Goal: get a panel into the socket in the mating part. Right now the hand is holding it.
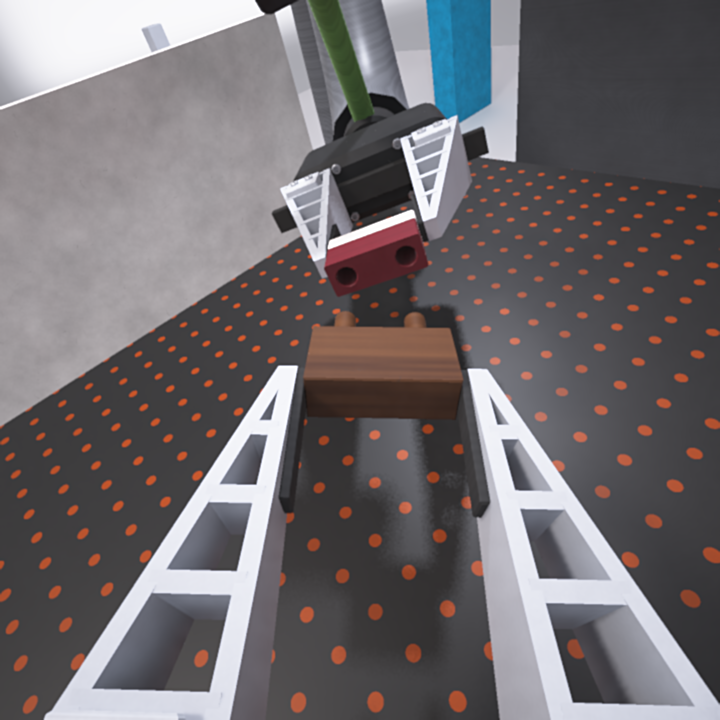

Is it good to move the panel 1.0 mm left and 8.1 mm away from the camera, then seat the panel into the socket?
Not yet. That move goes the wrong way. Turn the panel 21° counterclockwise, as seen from its rear end. Shift the panel 1.0 mm left and 8.1 mm towards the camera. Then guide it straight in.
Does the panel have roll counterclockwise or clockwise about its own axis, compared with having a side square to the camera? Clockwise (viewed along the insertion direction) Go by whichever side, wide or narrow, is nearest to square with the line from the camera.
clockwise
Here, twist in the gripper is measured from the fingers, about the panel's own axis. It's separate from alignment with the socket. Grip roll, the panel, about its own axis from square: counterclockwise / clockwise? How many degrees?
0°
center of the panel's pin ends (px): [380, 319]
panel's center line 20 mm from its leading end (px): [381, 357]
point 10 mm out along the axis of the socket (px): [376, 280]
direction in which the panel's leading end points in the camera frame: [0.02, -0.60, 0.80]
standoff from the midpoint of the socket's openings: 21.2 mm
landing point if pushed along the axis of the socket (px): [379, 287]
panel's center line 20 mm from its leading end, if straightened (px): [381, 357]
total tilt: 0°
